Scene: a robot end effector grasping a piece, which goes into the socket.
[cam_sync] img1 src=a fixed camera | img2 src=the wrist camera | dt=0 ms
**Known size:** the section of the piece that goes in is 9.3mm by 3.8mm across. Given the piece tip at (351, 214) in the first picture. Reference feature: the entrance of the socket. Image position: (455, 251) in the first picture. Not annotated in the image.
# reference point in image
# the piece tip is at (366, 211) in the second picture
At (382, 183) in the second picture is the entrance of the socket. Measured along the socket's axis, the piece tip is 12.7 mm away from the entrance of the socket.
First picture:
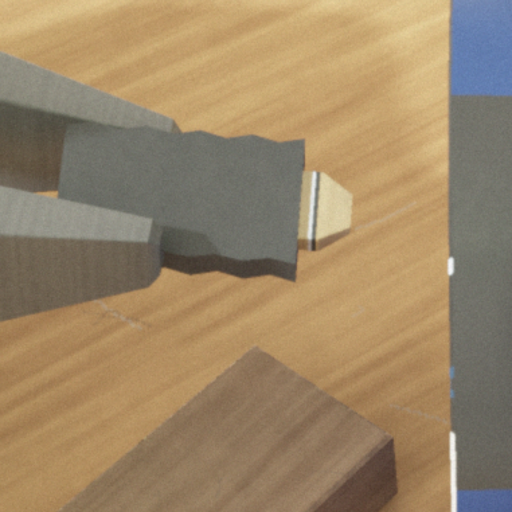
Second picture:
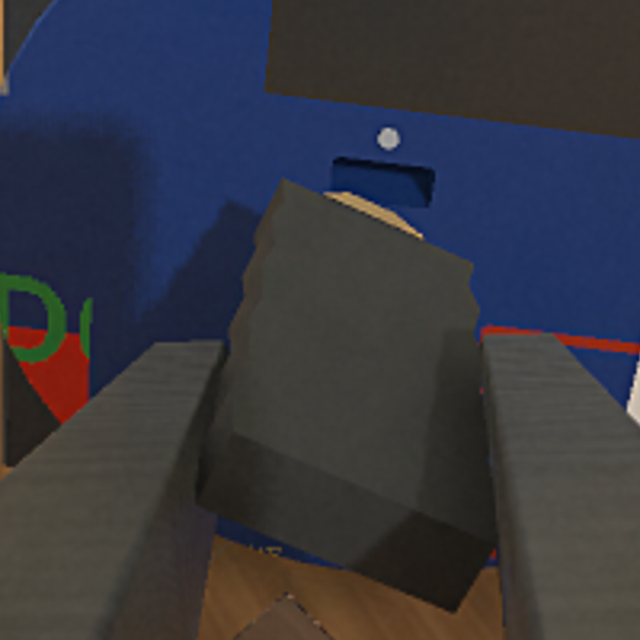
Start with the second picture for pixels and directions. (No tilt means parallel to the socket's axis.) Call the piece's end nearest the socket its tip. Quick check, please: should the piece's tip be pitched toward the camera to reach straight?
Yes
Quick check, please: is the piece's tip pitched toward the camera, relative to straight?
No
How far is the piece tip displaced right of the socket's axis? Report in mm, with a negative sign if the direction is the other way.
-1
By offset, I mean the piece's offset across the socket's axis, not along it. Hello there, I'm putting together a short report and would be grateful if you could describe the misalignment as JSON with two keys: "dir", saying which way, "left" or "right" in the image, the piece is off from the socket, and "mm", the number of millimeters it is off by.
{"dir": "left", "mm": 1}
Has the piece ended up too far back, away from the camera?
No
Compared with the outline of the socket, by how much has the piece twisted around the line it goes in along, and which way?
Clockwise, 18°.
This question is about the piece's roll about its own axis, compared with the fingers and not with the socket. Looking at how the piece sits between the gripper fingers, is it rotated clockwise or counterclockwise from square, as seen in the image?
Clockwise
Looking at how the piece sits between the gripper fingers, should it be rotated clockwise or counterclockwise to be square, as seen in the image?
Counterclockwise
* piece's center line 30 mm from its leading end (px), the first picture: (101, 195)
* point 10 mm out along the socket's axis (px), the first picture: (374, 252)
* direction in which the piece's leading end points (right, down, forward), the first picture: [0.99, 0.06, 0.16]
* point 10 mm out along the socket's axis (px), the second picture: (379, 244)
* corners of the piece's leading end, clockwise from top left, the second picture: (347, 191), (395, 213), (385, 231), (337, 209)
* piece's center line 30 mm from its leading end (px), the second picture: (350, 462)
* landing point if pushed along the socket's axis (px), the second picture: (371, 136)
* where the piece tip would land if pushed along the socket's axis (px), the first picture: (454, 213)
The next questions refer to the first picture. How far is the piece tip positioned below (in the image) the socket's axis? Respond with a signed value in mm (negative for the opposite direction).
-5
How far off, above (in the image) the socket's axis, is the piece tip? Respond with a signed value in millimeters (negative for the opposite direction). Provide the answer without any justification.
5
